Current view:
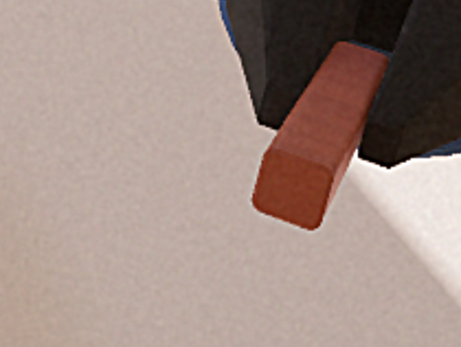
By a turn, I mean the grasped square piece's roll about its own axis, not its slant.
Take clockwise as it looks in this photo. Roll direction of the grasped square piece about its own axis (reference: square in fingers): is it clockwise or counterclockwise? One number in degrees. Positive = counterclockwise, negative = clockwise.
0
